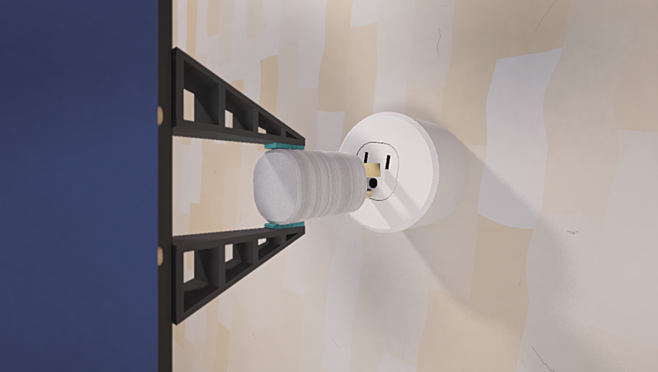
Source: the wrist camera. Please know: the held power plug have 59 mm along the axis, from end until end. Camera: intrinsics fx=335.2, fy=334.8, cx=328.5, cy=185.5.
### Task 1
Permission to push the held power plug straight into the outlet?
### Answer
Not yet. Twist the held power plug 11 deg clockwise, as seen from its tail end. Shift the held power plug 5 mm toward the top of the picture and 2 mm nearer to the camera. Then push it straight in.
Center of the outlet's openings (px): [374, 171]
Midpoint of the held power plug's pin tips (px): [368, 181]
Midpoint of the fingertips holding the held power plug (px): [299, 186]
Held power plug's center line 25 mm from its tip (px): [335, 183]
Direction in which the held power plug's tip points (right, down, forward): [0.66, -0.05, 0.75]
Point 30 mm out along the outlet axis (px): [334, 169]
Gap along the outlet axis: 2 mm
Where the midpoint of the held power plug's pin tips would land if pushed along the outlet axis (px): [370, 181]
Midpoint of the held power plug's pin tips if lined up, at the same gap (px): [372, 171]
